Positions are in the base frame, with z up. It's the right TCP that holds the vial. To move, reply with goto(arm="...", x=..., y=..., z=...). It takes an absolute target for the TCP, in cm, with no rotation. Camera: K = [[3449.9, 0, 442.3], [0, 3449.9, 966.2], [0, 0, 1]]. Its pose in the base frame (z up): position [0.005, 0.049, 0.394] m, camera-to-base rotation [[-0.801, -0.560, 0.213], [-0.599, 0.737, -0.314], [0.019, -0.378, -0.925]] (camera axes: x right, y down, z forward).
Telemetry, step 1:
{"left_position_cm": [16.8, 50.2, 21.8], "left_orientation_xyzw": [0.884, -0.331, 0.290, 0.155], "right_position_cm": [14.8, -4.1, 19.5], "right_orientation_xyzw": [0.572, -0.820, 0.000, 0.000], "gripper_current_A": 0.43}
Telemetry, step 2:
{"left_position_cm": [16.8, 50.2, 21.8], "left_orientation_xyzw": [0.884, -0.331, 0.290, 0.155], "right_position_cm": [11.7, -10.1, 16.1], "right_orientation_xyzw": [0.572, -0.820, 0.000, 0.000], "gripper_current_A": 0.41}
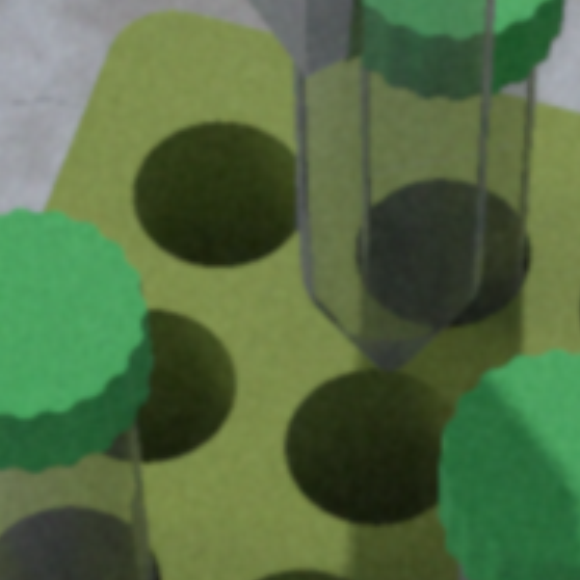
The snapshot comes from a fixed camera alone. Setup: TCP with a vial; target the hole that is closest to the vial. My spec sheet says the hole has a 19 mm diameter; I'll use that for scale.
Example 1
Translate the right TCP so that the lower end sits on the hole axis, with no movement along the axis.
goto(arm="right", x=11.8, y=-9.9, z=16.1)
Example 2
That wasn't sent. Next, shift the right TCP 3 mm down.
goto(arm="right", x=11.7, y=-10.1, z=15.8)
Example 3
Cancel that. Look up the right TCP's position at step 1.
[14.8, -4.1, 19.5]
